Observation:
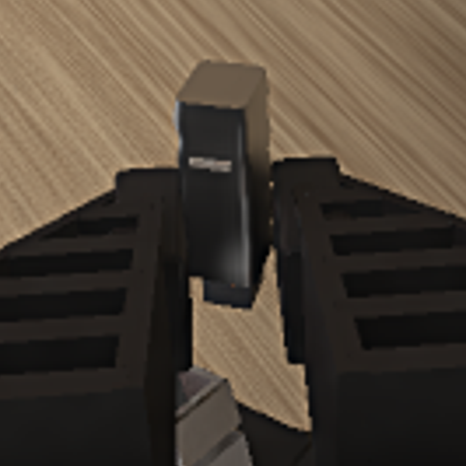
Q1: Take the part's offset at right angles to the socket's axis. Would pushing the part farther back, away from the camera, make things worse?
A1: Yes
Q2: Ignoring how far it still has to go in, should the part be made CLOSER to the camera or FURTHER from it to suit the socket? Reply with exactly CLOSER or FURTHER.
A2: CLOSER
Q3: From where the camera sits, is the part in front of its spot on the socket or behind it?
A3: behind
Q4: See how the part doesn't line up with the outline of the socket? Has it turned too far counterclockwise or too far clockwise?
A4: counterclockwise
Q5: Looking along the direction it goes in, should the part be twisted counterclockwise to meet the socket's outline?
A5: No.
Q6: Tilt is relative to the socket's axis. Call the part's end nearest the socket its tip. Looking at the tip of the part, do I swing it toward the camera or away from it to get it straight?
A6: Toward
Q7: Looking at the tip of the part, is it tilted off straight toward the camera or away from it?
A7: Away
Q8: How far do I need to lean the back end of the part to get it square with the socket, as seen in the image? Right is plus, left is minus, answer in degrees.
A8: -7.9°
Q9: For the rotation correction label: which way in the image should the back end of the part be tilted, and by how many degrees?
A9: Left, 7.9°
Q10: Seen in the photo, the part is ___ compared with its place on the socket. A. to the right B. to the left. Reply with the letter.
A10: A
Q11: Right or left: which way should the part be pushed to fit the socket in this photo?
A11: It should be pushed to the left.
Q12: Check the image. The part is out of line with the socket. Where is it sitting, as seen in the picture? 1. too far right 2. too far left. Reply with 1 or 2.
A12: 1
